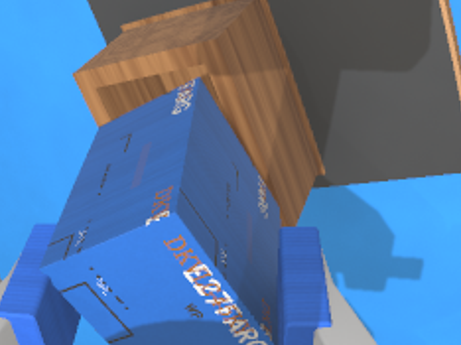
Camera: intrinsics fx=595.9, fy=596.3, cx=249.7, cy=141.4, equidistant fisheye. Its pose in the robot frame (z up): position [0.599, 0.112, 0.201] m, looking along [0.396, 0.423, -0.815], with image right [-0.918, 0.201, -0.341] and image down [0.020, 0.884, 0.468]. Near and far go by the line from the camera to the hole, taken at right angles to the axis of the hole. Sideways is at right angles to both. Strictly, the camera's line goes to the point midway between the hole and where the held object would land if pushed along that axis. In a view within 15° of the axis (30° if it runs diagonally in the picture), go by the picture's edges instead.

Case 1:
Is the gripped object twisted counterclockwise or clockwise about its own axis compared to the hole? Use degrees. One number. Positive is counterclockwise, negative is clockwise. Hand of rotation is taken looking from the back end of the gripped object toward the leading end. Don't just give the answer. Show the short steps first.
Across its leading end, its midline runs from [144, 189] to [242, 145]
Matched to the hole, that would run from [140, 184] to [245, 152]
So it's rolled about 8° counterclockwise
=> +8
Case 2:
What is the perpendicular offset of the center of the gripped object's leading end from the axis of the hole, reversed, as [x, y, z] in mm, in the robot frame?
[9.2, 2.2, -0.1]
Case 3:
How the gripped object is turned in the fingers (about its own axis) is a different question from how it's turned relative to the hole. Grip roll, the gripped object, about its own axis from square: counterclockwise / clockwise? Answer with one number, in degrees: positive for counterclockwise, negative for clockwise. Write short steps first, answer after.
Across its leading end, its midline runs from [144, 189] to [242, 145]
Square in the fingers, that would run from [135, 168] to [248, 168]
So it's rolled about 27° counterclockwise
=> +27
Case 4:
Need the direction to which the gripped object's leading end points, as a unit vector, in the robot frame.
[0.33, -0.08, -0.94]
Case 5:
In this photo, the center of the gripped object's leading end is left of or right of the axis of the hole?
right
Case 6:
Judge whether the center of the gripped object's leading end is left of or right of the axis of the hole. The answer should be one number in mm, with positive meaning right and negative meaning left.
+4.9
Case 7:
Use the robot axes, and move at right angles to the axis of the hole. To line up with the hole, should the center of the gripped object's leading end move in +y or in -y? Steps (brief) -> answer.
Move right ≈ -4.9 mm, along [-0.70, 0.71, -0.06]
Move away from the camera ≈ 8.1 mm, along [0.71, 0.70, -0.05]
y: -4.9 × 0.71 + 8.1 × 0.7 = 2.2 mm
=> +y
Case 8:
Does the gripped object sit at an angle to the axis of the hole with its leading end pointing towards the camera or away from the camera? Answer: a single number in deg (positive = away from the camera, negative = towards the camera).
+13
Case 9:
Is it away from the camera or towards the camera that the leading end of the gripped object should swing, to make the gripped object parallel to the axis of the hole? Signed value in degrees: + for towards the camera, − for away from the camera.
+13
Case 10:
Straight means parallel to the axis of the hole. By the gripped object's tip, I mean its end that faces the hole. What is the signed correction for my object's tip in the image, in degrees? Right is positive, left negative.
14°
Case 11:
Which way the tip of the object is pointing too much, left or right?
It points too much to the left.
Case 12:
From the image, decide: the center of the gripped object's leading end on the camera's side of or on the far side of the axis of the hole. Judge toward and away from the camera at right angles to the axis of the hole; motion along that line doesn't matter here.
camera's side
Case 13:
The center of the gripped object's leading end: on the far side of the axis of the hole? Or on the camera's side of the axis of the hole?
camera's side
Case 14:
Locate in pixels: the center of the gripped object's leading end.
[191, 168]
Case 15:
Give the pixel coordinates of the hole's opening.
[181, 155]
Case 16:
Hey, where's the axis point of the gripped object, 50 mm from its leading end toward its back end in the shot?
[174, 286]
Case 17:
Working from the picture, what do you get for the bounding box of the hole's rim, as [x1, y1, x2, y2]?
[95, 63, 268, 227]
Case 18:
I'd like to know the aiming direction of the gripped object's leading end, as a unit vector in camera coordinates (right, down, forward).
[0.00, -0.50, 0.87]
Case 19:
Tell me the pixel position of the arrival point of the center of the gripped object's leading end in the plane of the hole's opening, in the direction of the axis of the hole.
[205, 148]
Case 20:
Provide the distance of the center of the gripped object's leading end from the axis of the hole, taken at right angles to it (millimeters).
9.5 mm
